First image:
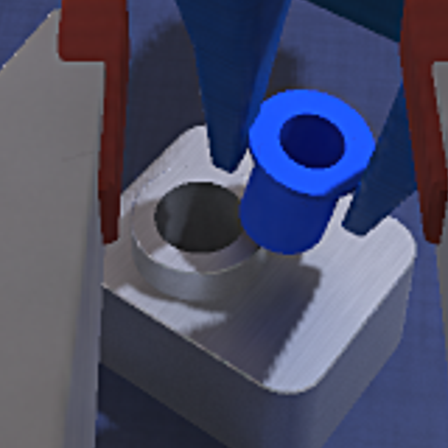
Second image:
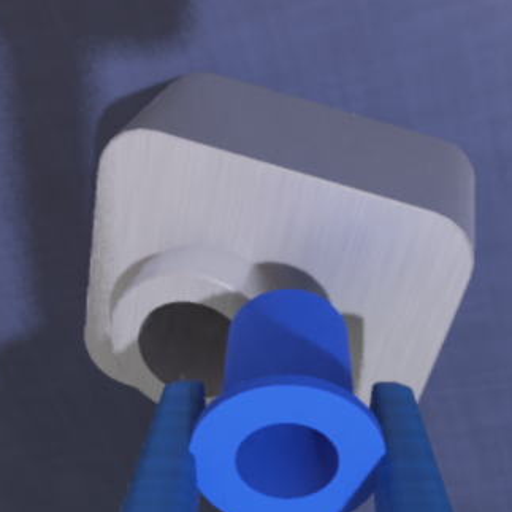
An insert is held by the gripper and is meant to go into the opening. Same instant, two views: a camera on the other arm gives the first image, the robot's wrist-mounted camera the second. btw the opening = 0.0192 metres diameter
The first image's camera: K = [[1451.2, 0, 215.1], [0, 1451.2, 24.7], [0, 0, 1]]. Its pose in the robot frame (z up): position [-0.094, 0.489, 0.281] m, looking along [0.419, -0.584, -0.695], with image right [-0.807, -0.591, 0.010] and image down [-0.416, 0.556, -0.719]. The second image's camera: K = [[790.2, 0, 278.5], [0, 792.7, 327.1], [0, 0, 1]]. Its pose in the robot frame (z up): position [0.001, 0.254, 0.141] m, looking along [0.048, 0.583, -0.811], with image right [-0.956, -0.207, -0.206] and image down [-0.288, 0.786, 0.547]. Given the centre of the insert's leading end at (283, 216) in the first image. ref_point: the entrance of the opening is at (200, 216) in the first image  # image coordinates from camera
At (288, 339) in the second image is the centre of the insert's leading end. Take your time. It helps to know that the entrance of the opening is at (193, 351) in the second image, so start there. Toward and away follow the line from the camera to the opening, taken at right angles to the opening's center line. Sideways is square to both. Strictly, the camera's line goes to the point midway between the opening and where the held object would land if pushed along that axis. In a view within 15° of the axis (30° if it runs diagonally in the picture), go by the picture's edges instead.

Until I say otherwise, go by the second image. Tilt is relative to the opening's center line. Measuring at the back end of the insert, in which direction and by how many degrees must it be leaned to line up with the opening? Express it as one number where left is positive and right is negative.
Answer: +11°

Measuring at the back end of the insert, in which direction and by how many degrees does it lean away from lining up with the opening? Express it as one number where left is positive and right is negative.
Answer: -11°

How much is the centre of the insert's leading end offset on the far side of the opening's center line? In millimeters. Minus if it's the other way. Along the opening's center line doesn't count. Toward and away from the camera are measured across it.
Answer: -11.2
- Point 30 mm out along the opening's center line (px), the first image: (200, 120)
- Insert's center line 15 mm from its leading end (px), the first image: (299, 175)
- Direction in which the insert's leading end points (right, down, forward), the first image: [-0.18, 0.64, 0.74]
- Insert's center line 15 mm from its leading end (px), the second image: (287, 402)
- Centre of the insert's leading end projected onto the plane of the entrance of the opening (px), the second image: (290, 333)
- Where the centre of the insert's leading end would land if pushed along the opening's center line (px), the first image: (282, 221)

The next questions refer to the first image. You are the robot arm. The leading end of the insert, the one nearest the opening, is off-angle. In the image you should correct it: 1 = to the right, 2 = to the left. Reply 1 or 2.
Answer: 1
